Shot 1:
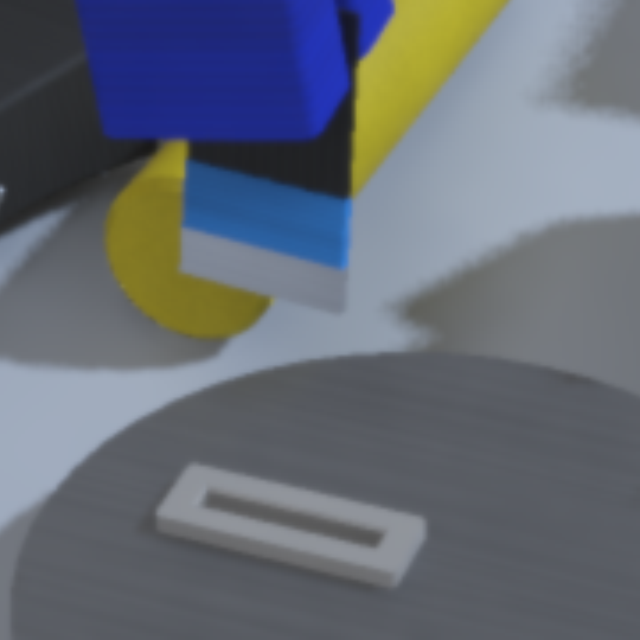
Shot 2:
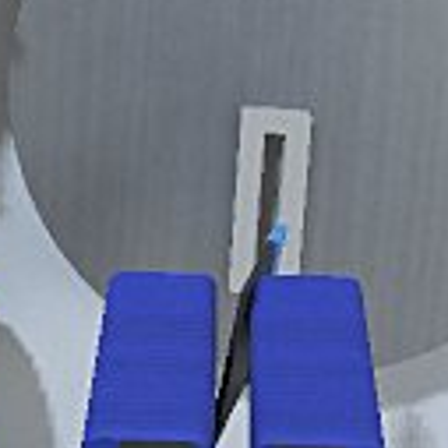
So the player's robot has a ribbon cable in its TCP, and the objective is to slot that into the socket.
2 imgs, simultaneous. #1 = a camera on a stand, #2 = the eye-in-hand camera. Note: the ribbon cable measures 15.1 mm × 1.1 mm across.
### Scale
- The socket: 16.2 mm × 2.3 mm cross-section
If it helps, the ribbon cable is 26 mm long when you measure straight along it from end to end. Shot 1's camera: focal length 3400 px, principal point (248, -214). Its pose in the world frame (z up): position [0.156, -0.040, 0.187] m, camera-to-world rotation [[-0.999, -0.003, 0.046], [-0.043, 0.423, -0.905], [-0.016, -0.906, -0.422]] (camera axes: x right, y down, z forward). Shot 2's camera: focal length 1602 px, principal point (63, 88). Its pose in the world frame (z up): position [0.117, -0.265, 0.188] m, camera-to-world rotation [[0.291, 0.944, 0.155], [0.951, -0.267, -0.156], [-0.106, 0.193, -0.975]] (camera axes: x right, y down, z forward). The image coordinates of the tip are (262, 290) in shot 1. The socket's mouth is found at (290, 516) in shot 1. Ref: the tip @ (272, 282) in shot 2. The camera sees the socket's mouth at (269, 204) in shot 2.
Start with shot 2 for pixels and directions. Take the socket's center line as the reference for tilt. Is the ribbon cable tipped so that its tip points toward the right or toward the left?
Its tip points toward the right.
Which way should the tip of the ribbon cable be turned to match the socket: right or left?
Left
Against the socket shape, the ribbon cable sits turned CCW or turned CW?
CW
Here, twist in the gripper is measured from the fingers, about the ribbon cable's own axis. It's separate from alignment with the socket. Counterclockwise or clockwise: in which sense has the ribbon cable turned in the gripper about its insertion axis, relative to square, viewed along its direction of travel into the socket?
Clockwise
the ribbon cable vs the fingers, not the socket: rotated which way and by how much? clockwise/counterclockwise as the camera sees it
clockwise, 11°
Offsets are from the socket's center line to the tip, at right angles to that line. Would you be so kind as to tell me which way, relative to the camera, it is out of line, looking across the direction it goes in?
Away from the camera
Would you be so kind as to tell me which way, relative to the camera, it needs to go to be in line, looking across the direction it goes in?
Toward the camera
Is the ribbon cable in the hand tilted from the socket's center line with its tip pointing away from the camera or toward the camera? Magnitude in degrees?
Away, 1 degree
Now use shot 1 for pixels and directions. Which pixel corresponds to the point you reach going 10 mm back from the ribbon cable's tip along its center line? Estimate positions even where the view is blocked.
(267, 177)
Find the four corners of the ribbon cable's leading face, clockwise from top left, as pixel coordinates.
(180, 271), (187, 267), (345, 310), (339, 315)
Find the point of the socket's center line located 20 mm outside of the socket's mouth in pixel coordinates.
(287, 318)
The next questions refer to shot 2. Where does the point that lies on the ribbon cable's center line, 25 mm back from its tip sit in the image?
(228, 368)
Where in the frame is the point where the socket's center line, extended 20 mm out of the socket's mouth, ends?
(273, 255)
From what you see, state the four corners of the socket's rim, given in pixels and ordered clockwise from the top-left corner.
(265, 134), (285, 136), (274, 272), (254, 270)
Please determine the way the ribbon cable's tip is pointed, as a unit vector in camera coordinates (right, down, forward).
[0.28, -0.18, 0.94]
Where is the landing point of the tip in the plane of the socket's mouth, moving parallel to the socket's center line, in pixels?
(268, 222)
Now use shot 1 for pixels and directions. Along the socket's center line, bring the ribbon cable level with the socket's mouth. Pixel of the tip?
(265, 511)
